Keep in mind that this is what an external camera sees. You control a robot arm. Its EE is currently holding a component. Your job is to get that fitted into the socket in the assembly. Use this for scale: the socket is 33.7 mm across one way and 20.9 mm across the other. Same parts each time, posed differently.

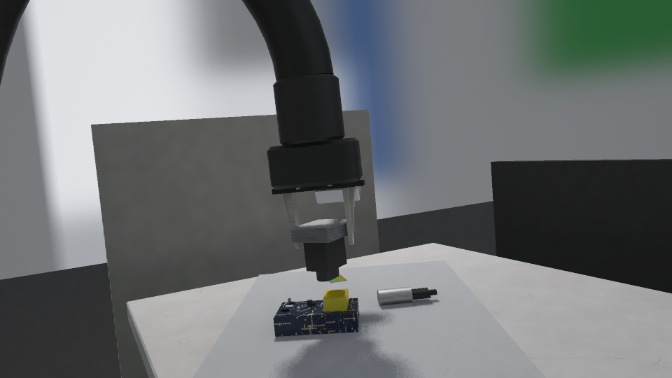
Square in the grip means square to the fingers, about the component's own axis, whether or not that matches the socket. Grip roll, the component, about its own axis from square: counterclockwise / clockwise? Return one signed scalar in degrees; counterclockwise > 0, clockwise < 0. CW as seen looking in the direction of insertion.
-23
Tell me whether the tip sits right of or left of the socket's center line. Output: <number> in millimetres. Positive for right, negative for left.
-6.6
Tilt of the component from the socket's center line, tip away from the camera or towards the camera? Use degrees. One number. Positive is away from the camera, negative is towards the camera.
0
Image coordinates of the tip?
(328, 278)

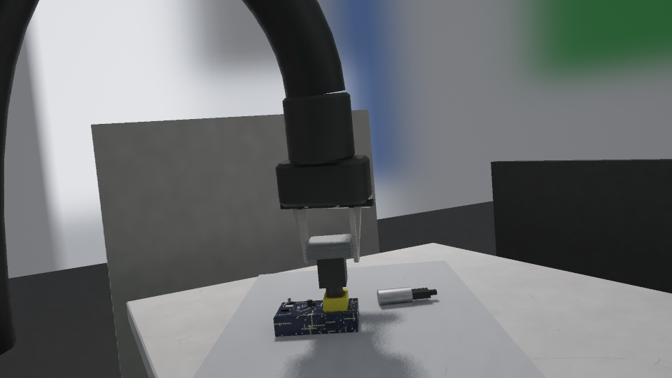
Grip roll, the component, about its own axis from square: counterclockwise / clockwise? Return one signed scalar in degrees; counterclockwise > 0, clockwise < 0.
+10
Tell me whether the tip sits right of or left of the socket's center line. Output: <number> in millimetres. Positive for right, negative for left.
-0.9
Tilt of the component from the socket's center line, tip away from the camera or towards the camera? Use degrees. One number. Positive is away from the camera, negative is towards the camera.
0
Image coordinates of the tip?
(334, 293)

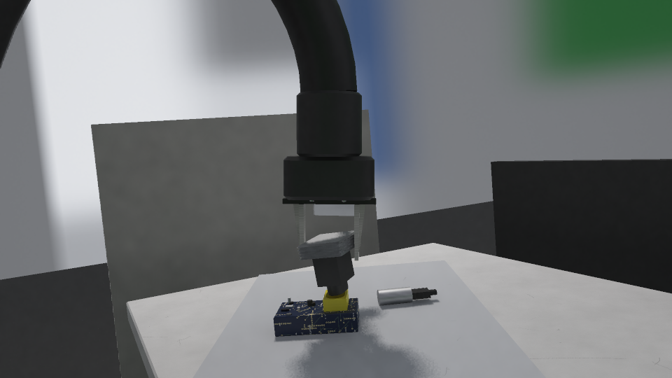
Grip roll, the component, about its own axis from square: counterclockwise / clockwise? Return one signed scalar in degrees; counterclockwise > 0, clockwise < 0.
-20
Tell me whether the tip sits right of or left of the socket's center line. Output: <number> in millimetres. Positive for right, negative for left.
+3.4
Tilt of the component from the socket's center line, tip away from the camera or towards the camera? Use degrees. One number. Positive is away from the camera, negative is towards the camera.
0
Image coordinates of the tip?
(338, 291)

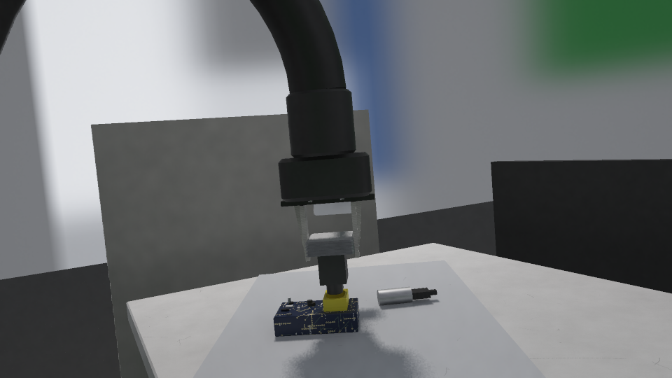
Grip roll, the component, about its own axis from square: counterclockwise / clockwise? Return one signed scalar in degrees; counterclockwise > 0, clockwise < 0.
0
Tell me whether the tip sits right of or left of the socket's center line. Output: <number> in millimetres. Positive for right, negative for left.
0.0
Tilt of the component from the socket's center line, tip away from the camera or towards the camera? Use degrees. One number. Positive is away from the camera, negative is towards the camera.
0
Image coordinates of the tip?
(335, 290)

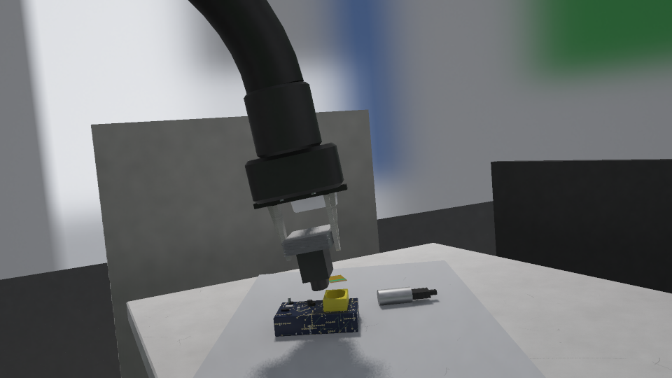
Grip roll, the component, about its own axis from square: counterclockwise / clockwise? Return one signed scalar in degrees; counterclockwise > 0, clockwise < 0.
-3
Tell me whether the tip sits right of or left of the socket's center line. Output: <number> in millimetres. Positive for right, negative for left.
-15.4
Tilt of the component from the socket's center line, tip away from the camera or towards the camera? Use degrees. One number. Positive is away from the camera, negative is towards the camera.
+1
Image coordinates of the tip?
(320, 286)

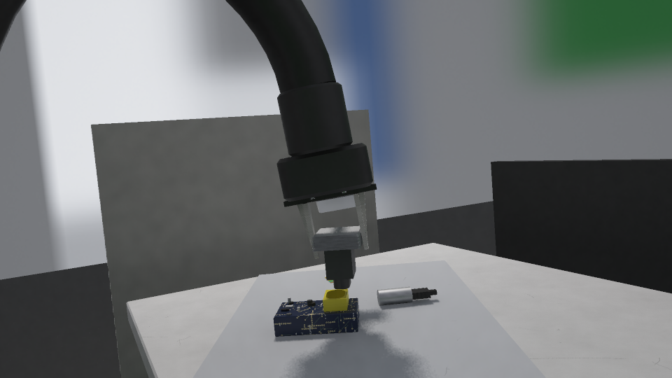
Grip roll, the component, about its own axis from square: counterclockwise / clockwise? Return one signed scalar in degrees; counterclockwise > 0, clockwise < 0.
-3
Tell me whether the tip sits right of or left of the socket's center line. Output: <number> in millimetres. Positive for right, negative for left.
+8.4
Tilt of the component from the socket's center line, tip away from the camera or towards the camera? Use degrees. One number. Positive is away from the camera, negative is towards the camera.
0
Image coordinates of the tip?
(342, 285)

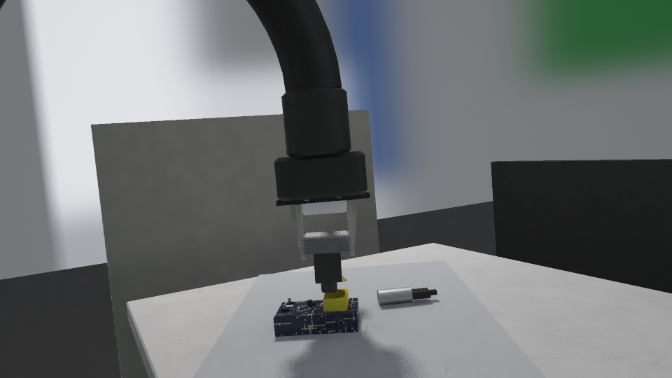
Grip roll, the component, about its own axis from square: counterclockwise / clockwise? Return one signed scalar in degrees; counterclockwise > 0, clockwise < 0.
-1
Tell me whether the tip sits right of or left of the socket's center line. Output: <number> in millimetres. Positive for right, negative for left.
-6.4
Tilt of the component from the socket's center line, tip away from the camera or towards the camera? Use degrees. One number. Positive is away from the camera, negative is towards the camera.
-2
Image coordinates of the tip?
(329, 289)
